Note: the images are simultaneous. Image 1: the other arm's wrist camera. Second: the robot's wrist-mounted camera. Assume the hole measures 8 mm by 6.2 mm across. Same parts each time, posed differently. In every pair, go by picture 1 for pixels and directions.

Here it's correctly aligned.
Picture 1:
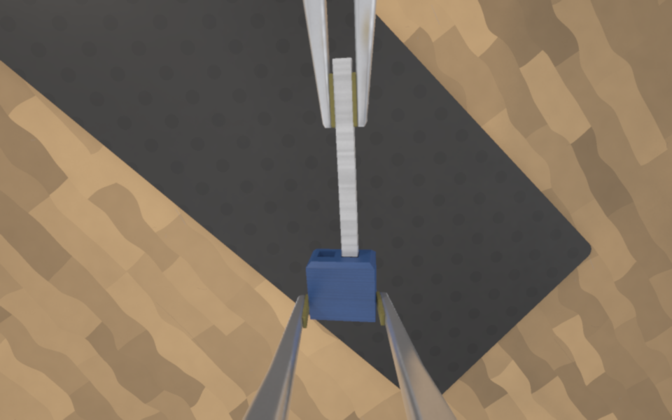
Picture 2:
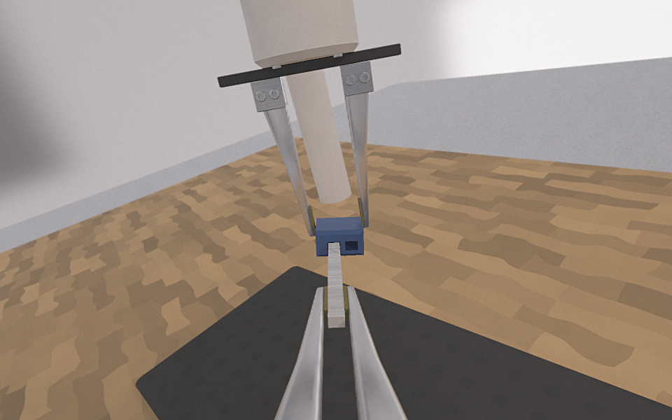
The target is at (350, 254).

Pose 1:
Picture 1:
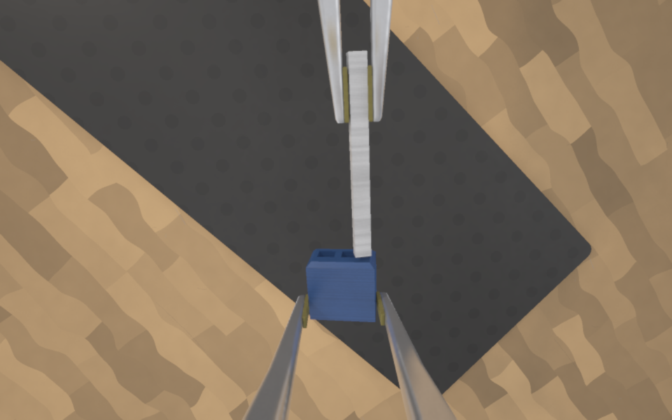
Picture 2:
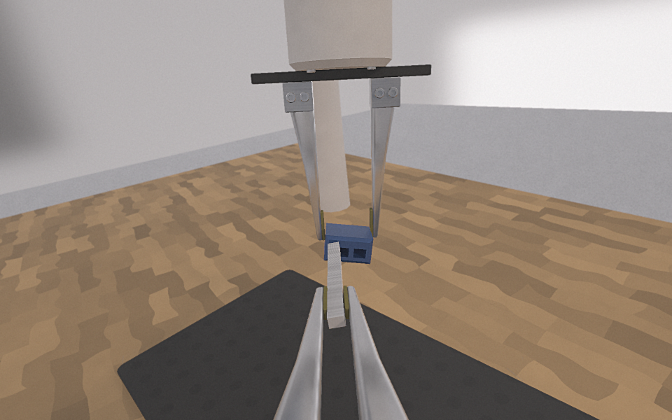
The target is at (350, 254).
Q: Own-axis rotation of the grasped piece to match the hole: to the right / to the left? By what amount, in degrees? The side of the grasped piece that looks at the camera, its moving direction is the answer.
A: 15 deg left
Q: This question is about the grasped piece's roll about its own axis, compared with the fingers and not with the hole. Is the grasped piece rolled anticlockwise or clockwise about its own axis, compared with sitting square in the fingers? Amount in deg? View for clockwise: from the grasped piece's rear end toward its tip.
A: 8 deg anticlockwise
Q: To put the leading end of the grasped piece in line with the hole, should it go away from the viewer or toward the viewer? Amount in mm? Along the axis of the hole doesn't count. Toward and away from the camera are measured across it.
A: 4.7 mm away
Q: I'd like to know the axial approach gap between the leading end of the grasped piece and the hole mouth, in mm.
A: 2.1
